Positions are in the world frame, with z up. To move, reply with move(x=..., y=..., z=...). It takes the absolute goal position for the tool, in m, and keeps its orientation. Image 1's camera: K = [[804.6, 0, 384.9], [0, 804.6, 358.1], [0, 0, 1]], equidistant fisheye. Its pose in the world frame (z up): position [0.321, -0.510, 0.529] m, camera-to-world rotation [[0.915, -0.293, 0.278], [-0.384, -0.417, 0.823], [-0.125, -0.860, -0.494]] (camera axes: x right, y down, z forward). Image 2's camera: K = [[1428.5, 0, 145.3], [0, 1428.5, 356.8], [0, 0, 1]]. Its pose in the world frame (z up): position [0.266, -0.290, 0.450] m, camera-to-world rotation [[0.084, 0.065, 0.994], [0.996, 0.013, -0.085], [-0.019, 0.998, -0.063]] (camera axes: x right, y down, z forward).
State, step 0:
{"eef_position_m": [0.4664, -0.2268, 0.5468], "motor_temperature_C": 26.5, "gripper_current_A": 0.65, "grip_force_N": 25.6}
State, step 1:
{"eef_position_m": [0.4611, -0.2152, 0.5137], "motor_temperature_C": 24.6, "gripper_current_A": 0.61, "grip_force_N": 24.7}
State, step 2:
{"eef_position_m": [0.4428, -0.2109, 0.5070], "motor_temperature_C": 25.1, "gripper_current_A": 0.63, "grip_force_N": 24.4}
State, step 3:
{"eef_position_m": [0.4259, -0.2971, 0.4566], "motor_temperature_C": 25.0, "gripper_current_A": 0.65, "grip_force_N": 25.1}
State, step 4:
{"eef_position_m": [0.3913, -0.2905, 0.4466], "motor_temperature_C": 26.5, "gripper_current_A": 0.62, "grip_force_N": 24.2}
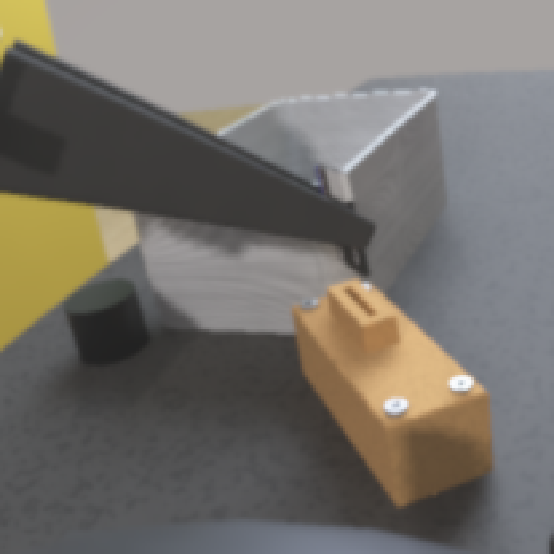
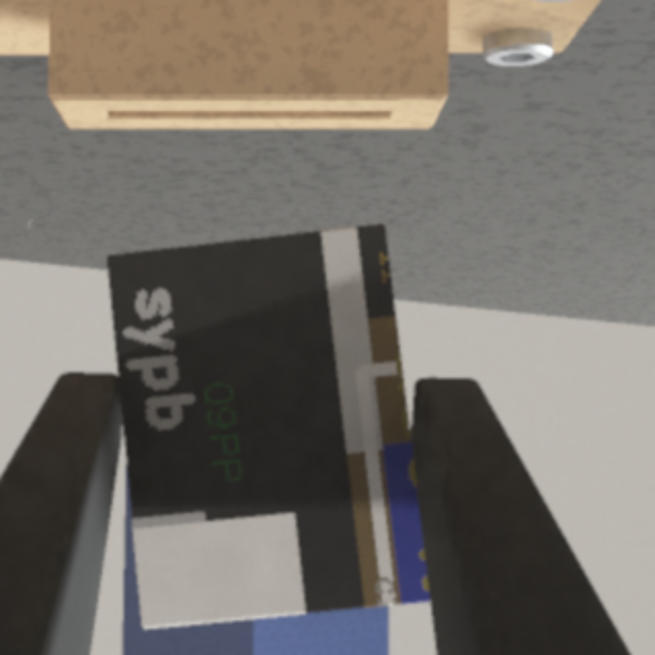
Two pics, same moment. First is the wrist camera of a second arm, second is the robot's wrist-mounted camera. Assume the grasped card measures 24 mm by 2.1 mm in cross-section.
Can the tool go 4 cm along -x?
move(x=0.3513, y=-0.2905, z=0.4466)

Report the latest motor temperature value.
26.5 C

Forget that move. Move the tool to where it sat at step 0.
move(x=0.4664, y=-0.2268, z=0.5468)
